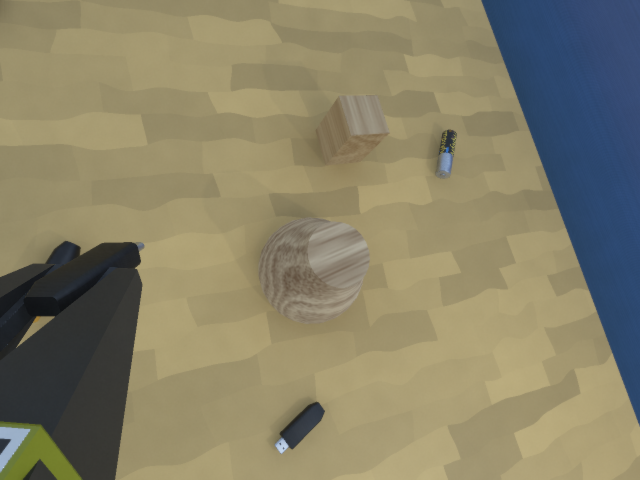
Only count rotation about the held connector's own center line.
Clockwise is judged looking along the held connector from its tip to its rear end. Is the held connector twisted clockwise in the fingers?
yes

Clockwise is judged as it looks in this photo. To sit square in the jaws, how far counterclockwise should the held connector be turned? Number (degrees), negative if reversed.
-5
